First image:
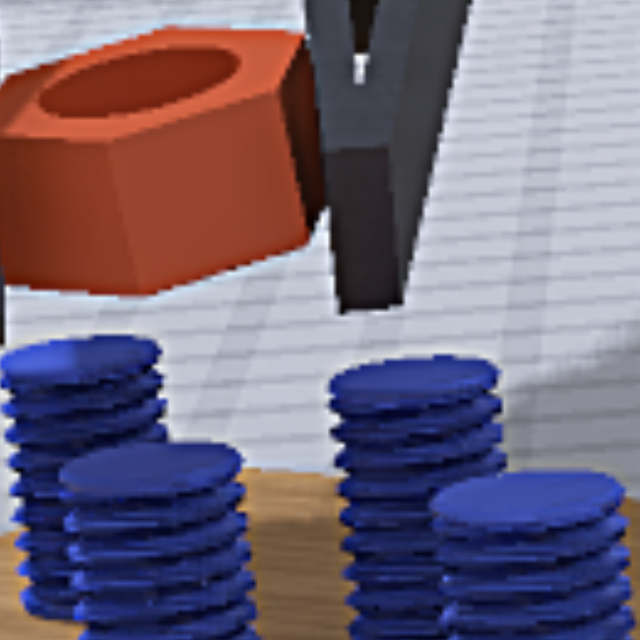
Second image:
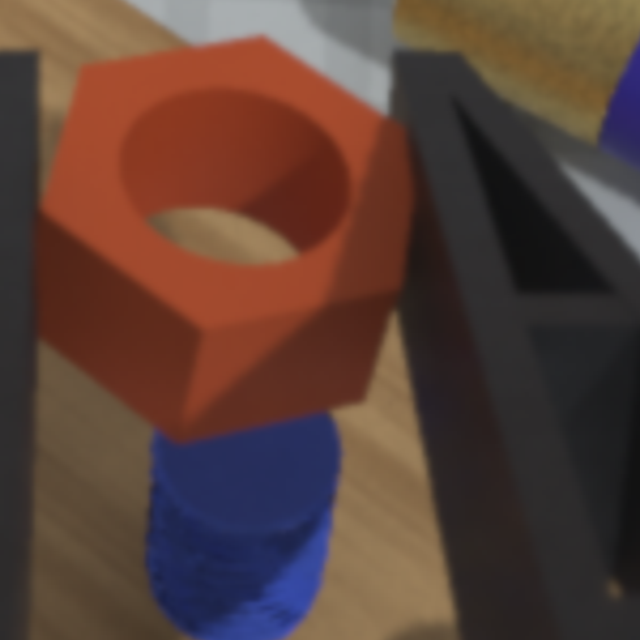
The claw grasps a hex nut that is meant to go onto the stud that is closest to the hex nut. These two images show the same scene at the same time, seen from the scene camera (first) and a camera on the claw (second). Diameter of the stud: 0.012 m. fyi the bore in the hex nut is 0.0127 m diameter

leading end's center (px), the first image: (173, 237)
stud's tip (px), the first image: (150, 459)
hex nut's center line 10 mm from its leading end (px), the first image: (139, 84)
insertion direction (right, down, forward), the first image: [0.09, 0.97, 0.24]
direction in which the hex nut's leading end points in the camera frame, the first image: [0.18, 0.90, 0.39]
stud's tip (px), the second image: (247, 444)
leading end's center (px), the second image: (208, 293)
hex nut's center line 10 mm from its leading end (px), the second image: (234, 175)
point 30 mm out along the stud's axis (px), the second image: (279, 173)
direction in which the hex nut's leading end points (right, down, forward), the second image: [-0.11, 0.71, 0.70]
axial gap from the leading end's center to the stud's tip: 14 mm
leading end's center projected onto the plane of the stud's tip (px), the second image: (198, 412)
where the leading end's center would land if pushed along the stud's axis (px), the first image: (196, 462)
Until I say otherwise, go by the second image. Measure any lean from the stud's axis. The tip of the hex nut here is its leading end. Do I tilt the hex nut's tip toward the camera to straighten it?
No.
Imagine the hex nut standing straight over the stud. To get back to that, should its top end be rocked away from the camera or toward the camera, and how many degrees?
Toward the camera, 9 degrees.
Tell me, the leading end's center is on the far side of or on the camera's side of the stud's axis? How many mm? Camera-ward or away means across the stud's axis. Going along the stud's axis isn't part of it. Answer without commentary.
2 mm to the far side
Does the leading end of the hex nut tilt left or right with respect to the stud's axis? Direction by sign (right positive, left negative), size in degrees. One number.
-5
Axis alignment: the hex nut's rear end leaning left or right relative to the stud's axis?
right
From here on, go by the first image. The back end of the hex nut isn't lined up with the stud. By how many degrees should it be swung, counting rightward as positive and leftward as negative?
+6°
